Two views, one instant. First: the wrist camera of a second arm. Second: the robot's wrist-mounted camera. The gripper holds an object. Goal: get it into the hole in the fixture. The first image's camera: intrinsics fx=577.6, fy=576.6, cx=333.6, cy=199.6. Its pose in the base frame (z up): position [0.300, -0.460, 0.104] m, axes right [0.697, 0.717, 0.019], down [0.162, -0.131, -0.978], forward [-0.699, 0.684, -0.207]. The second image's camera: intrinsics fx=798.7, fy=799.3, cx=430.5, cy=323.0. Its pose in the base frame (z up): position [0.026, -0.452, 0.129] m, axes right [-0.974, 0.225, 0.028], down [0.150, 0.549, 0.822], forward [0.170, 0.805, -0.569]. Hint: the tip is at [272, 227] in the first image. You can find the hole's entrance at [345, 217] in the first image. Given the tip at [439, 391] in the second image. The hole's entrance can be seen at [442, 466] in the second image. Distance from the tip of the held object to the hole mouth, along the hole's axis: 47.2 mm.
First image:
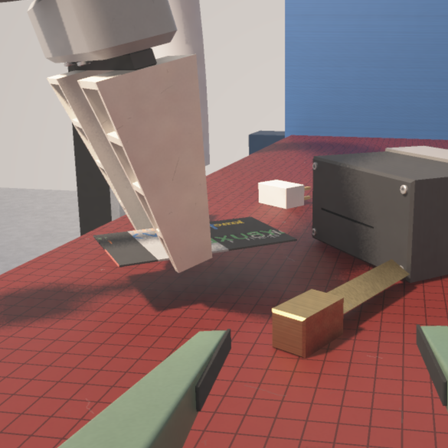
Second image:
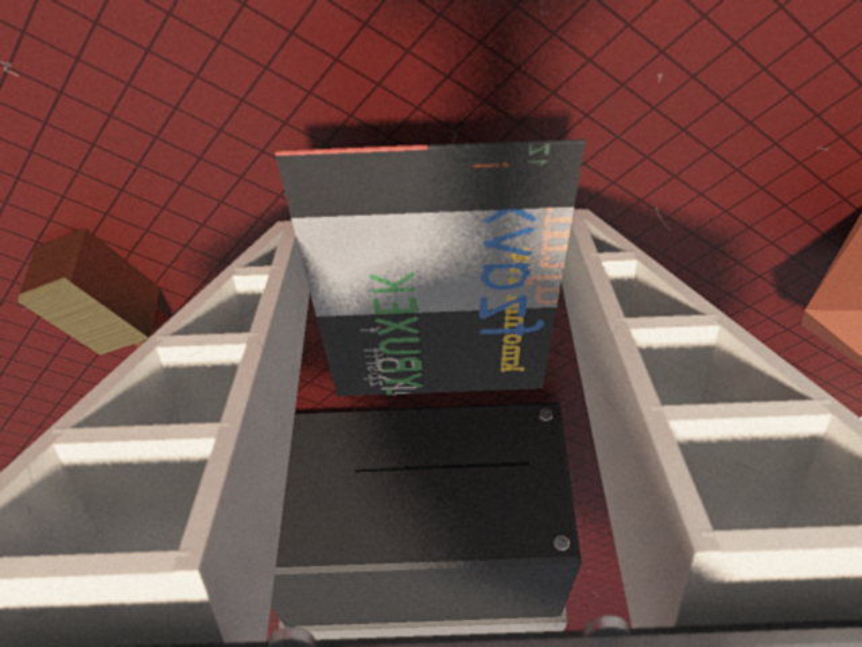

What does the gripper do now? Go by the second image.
It's lined up and straight, so slide it straight in.
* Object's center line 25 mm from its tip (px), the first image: [229, 233]
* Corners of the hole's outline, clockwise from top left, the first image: [322, 207], [372, 226], [372, 229], [322, 209]
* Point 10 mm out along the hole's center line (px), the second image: [441, 452]
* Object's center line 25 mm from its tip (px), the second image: [437, 338]
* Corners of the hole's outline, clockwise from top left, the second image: [358, 468], [526, 461], [526, 465], [358, 472]
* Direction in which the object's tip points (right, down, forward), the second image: [0.03, 0.57, 0.82]
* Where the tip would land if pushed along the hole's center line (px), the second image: [442, 466]
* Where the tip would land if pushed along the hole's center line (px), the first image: [345, 217]
